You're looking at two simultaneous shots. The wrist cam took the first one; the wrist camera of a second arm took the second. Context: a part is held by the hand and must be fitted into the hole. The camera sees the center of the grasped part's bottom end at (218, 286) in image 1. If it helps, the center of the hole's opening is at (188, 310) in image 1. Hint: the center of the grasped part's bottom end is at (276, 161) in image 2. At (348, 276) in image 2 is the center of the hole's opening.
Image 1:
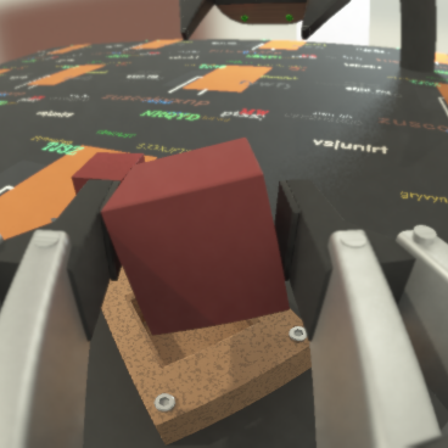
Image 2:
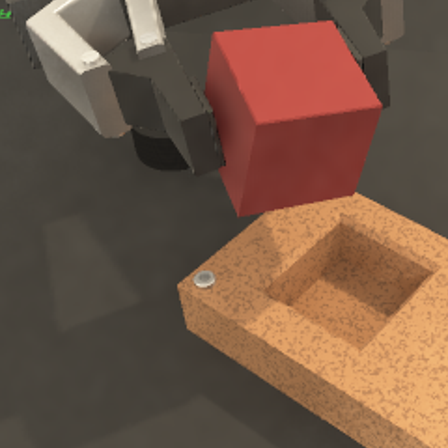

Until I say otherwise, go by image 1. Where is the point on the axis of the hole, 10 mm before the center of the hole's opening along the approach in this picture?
(185, 291)

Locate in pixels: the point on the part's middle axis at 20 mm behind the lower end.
(199, 220)

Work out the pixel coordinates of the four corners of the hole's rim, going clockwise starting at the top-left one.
(129, 297), (207, 266), (254, 321), (164, 363)

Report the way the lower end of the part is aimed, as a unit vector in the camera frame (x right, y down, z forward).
[0.25, 0.94, 0.23]

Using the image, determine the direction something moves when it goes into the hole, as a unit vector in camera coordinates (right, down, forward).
[0.07, 0.90, 0.43]

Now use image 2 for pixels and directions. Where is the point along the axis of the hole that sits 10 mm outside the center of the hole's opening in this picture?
(347, 252)

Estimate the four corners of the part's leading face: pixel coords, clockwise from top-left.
(201, 128), (308, 113), (351, 195), (239, 216)

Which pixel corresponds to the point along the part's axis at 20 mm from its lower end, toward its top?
(288, 108)

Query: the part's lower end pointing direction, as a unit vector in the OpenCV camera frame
[-0.23, 0.66, 0.71]

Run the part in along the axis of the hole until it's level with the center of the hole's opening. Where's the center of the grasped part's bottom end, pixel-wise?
(285, 245)

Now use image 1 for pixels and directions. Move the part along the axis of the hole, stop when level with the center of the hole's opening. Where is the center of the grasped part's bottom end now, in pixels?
(222, 351)

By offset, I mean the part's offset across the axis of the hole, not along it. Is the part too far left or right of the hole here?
right

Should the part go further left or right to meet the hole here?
left

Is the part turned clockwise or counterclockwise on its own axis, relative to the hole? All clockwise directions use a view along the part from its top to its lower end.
Clockwise

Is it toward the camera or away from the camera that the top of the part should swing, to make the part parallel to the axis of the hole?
Toward

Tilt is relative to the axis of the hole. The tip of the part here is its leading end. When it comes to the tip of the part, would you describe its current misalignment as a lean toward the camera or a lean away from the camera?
Toward

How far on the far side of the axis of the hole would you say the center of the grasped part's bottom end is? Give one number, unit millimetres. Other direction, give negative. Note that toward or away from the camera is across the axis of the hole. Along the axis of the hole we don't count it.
-19.9

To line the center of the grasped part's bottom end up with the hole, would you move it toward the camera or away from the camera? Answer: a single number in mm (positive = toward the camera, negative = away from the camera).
-19.9

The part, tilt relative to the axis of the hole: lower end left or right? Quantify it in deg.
10° right

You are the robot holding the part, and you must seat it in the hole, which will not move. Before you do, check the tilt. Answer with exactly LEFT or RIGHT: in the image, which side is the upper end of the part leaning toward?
LEFT
